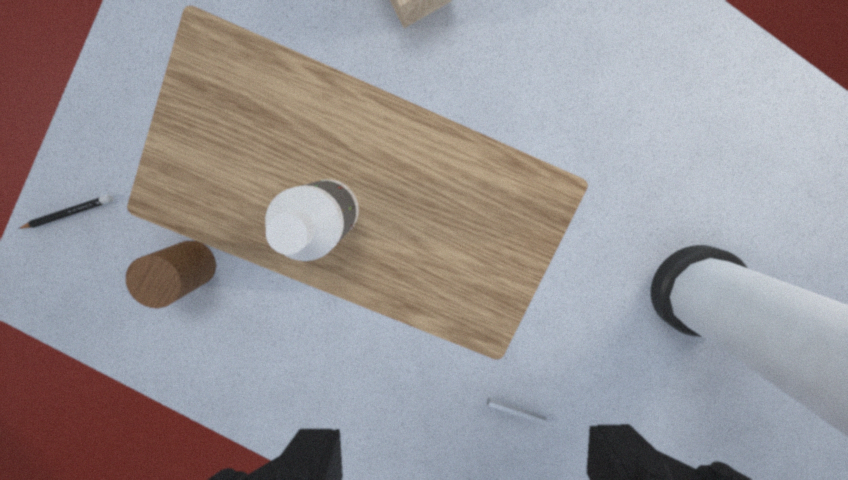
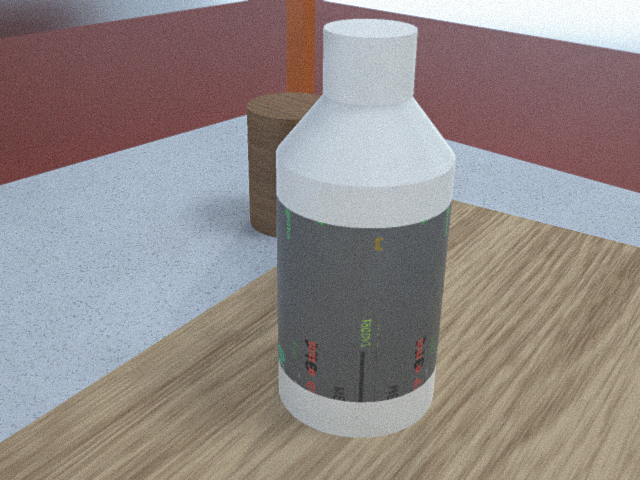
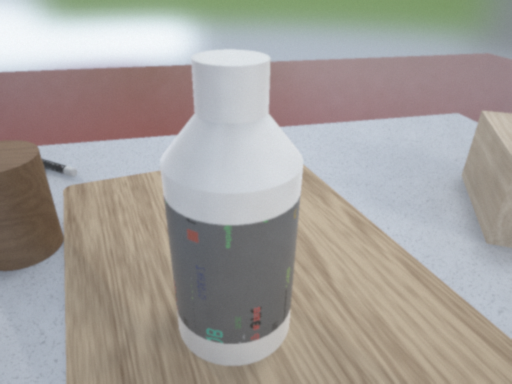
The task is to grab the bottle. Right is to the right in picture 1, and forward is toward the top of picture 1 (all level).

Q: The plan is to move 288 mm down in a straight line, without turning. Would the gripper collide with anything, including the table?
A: No.
